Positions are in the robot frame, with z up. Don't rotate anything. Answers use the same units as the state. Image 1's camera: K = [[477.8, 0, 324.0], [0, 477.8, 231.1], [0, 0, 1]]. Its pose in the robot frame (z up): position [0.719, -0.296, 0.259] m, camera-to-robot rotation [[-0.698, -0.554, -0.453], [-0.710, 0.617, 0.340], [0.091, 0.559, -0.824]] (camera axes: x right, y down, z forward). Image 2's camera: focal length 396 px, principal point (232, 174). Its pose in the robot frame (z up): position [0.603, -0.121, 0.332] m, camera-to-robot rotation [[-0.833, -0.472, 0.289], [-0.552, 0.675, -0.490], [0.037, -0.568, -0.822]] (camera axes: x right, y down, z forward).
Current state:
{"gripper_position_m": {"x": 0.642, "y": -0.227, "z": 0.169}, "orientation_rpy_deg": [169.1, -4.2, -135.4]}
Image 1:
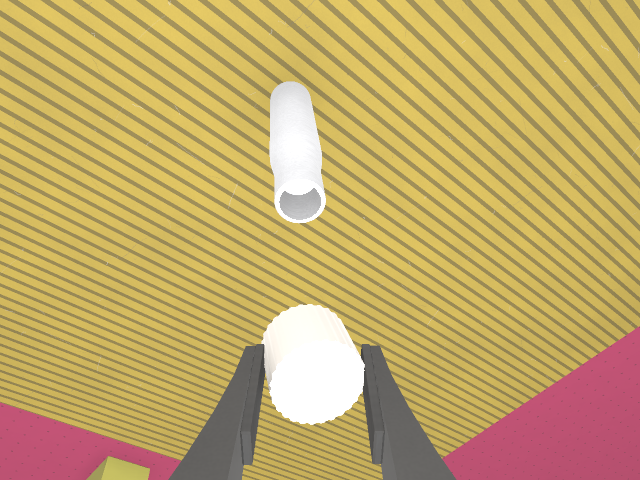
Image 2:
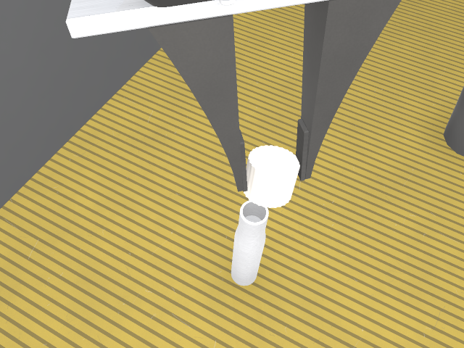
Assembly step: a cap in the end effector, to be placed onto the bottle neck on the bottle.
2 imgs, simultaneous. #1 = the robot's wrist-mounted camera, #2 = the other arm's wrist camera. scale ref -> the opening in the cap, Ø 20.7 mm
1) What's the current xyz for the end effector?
{"x": 0.642, "y": -0.227, "z": 0.169}

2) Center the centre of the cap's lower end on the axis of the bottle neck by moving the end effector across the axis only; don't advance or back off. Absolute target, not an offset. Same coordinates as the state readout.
{"x": 0.653, "y": -0.240, "z": 0.169}

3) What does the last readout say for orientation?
[169.1, -4.2, -135.4]
